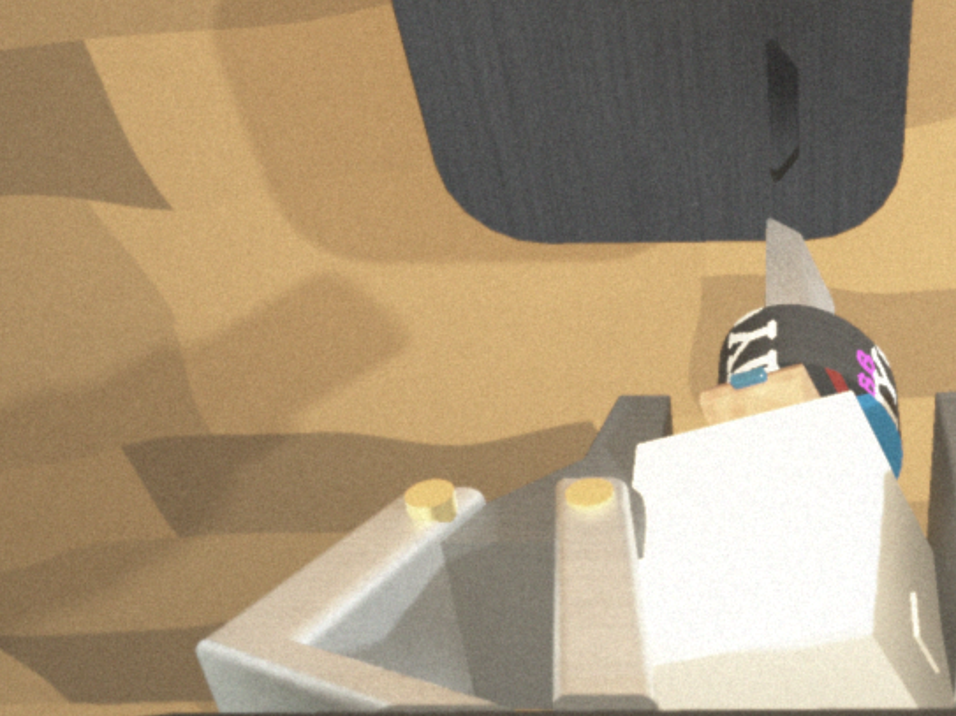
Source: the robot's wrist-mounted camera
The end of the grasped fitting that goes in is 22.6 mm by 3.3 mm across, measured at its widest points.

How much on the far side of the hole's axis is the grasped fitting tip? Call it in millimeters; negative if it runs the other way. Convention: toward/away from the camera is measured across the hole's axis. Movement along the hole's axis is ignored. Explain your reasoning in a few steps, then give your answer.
Tip at [806, 271], hole at [783, 114]
Gap along the axis ≈ 28.6 mm
Pushed straight in, it lands at [805, 164]
Its miss has a component of 50.2 px away from the camera
Scale that way ≈ 5.74 px/mm
Offset = 50.2 / 5.74 = 8.7 mm
=> +8.7
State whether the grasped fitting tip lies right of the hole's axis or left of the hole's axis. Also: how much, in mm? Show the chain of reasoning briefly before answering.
Tip at [806, 271], hole at [783, 114]
Gap along the axis ≈ 28.6 mm
Pushed straight in, it lands at [805, 164]
Its miss has a component of 21.7 px right
Scale that way ≈ 6.43 px/mm
Offset = 21.7 / 6.43 = 3.4 mm
=> Right, 3.4 mm
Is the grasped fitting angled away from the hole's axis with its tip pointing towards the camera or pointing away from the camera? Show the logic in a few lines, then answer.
Tip at [806, 271]
50 mm back along its center line: [813, 578]
If it were straight, that would be at [811, 551]
The difference has a component of 28.6 px away from the camera
At about 5.85 px/mm, that's 28.6 / 5.85 = 4.9 mm
Its back end leans asin(4.9 / 50) = 6° that way, so its tip points towards the camera
=> Towards
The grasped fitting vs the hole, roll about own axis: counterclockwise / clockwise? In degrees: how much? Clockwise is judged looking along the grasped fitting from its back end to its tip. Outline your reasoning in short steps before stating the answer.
Across its tip, its midline runs from [796, 274] to [817, 268]
Matched to the hole, that would run from [795, 272] to [818, 271]
So it's rolled about 20° counterclockwise
=> Counterclockwise, 20°
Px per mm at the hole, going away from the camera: 5.9
